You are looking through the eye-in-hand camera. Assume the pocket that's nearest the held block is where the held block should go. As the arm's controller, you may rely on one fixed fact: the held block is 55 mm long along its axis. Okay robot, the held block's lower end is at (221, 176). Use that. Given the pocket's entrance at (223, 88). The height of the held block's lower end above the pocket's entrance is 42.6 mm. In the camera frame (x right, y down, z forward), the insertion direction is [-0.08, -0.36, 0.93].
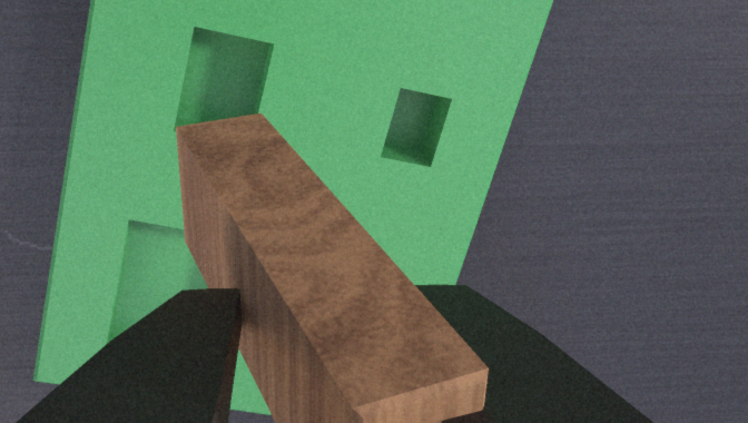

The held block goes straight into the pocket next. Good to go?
Not yet. Tilt the held block's back end 17 deg left and 4 deg toward the camera, pivoting on its tip. Roll it 15 deg clockwise, as seen from its back end. Then push it straight in.
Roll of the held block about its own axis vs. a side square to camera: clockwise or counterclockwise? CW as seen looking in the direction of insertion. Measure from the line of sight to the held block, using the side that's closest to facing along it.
clockwise
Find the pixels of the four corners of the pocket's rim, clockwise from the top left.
(194, 26), (274, 43), (250, 146), (173, 131)
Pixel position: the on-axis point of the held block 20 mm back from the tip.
(270, 250)
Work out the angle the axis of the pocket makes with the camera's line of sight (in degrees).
16 deg
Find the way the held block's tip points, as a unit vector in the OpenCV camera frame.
[-0.37, -0.41, 0.84]
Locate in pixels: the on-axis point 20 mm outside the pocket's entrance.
(222, 123)
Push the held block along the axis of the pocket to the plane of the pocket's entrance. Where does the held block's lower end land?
(224, 87)
